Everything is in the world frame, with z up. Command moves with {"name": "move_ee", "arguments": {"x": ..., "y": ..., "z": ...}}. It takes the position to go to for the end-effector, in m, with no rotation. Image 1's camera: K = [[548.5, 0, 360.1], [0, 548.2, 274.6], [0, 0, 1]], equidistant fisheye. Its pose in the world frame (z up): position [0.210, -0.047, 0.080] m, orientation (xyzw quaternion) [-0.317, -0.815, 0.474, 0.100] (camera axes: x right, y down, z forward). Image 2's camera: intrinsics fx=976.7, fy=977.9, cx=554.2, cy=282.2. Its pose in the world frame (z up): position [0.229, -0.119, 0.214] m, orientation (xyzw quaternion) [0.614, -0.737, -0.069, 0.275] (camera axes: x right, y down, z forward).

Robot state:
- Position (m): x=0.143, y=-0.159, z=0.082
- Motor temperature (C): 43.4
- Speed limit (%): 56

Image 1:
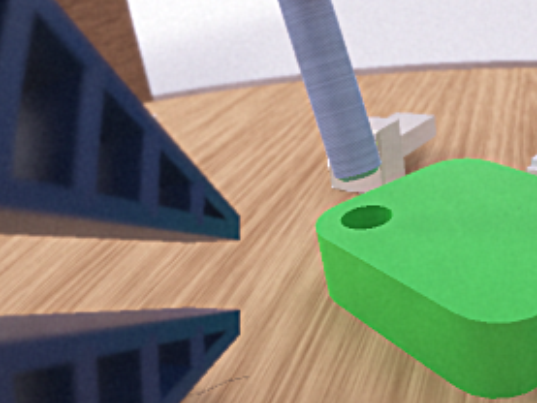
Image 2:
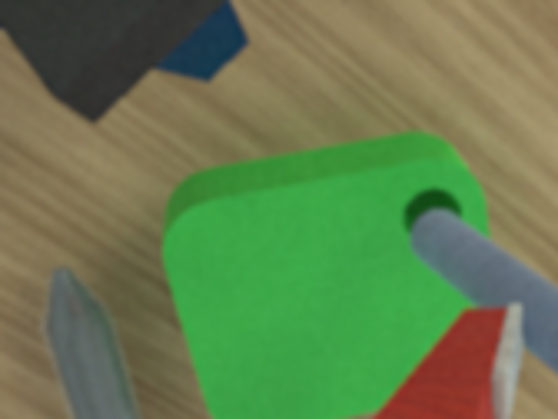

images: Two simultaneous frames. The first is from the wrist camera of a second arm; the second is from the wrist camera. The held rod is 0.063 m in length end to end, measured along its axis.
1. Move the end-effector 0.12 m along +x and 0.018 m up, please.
{"name": "move_ee", "arguments": {"x": 0.263, "y": -0.159, "z": 0.100}}
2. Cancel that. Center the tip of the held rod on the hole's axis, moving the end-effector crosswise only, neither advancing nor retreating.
{"name": "move_ee", "arguments": {"x": 0.141, "y": -0.161, "z": 0.082}}
